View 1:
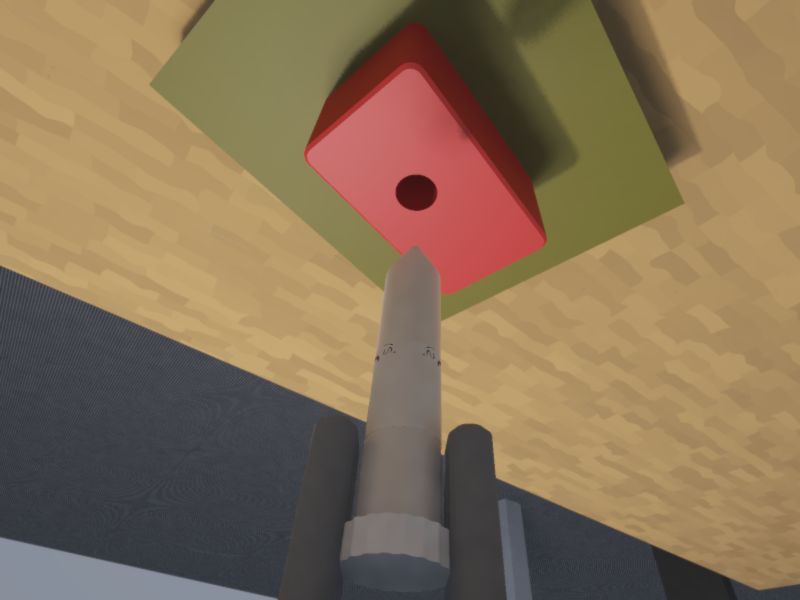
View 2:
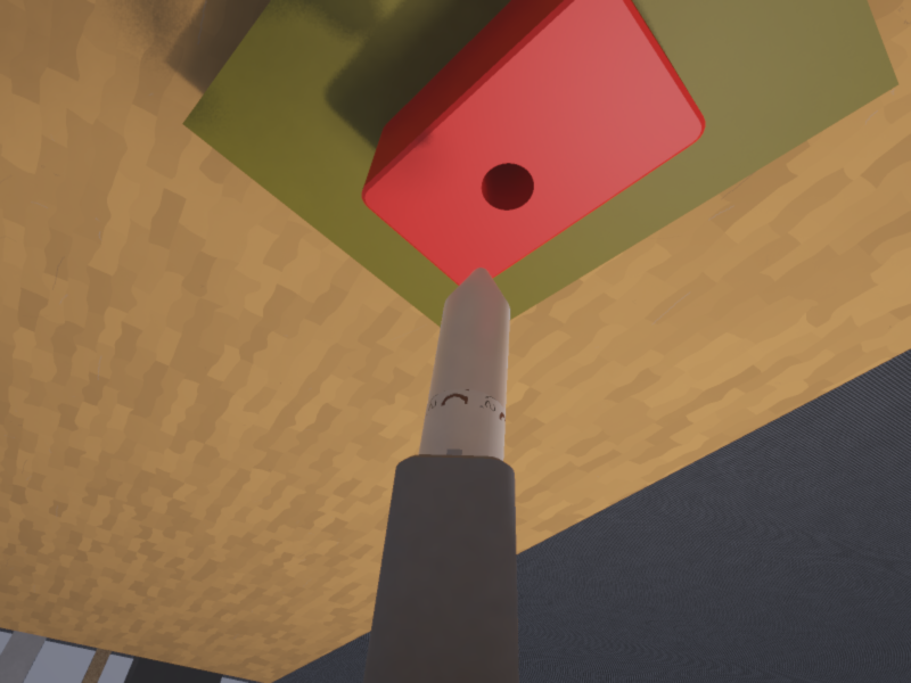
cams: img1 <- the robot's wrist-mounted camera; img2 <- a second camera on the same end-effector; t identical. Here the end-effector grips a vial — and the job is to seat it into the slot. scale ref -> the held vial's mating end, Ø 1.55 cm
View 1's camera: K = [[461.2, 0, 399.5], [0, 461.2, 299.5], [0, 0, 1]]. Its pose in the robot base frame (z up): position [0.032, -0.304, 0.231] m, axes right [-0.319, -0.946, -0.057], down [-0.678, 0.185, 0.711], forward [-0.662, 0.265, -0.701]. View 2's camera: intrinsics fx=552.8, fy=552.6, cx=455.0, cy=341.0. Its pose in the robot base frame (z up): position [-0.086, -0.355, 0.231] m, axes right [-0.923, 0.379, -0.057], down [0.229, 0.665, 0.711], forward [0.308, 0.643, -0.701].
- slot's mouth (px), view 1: (416, 193)
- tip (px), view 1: (415, 250)
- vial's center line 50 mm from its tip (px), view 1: (406, 384)
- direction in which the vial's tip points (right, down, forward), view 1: [0.06, -0.68, 0.73]
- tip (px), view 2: (480, 273)
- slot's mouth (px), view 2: (507, 187)
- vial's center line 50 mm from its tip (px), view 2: (462, 441)
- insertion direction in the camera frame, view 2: [0.06, -0.71, 0.70]
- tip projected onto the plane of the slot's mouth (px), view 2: (484, 185)
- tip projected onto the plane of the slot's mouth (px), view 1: (419, 176)

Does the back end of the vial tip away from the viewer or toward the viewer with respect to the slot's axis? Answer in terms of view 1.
toward

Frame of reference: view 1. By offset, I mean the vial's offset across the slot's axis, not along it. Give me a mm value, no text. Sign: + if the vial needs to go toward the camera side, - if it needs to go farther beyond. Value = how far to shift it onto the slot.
-7.0

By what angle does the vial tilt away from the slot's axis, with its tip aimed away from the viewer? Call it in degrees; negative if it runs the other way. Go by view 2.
-0.4
